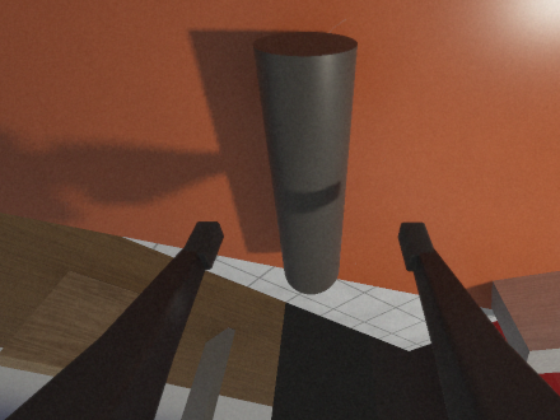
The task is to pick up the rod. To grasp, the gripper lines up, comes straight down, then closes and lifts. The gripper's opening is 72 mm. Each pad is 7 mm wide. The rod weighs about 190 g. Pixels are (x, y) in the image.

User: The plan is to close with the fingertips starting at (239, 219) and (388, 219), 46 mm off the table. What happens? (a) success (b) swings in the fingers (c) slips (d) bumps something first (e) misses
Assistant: e
